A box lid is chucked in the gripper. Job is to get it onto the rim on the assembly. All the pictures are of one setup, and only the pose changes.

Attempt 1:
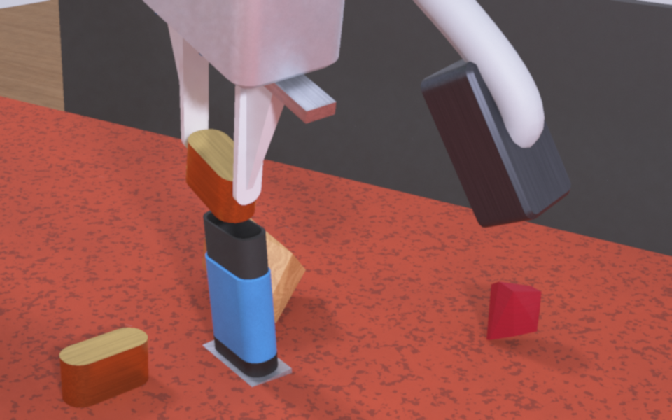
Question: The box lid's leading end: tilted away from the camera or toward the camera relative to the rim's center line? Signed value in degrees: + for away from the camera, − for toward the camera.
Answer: 12
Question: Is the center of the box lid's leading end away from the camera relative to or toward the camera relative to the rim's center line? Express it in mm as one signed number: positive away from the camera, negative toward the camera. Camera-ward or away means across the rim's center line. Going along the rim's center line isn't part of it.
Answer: -5.8
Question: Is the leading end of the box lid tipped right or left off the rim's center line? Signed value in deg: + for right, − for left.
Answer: -8
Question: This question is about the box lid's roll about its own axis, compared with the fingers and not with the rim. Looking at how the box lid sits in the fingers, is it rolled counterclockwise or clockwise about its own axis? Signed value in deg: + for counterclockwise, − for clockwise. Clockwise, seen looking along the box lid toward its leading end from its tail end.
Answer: -1
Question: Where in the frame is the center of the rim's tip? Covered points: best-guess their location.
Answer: [233, 223]
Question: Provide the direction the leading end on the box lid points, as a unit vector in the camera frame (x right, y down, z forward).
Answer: [-0.14, 0.79, 0.60]
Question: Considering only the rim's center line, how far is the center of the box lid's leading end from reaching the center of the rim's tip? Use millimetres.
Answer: 17.1 mm

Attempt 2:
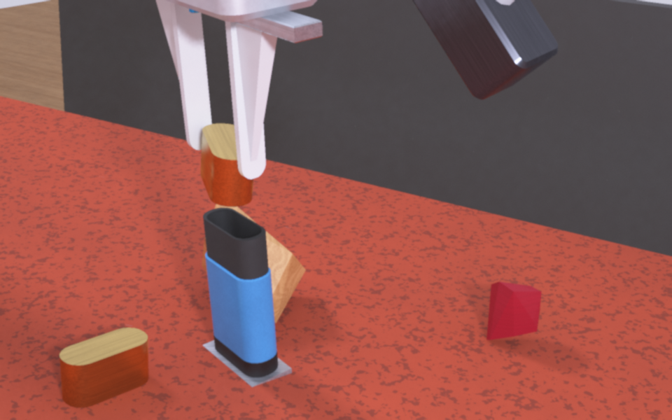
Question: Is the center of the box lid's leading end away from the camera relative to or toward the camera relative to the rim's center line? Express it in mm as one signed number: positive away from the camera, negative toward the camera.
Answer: -1.2
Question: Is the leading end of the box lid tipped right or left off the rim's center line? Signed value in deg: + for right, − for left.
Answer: -8
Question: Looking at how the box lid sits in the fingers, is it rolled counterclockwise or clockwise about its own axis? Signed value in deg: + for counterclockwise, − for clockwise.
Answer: -21
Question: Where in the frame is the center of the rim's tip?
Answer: [233, 223]
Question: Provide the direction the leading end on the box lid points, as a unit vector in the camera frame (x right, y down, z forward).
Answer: [-0.10, 0.89, 0.44]
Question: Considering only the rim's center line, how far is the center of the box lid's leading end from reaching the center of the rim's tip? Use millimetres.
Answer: 19.1 mm

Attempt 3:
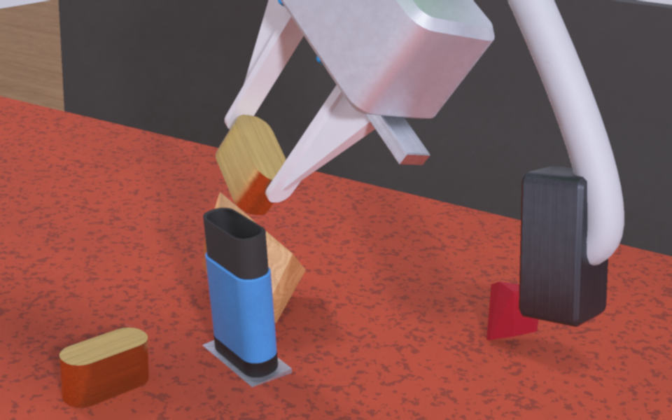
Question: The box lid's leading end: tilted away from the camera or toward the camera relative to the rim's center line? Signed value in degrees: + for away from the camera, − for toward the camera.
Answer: 18
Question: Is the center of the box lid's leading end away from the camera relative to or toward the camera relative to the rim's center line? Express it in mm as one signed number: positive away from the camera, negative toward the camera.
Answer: 3.4
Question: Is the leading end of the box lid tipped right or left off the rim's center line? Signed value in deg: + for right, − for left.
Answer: -30
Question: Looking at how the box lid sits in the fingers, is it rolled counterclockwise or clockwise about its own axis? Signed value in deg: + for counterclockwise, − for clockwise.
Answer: -7
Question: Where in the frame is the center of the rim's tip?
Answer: [233, 223]
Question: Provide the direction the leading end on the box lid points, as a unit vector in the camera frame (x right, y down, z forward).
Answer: [-0.50, 0.66, 0.56]
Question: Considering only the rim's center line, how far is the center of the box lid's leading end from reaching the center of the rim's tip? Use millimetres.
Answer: 18.8 mm
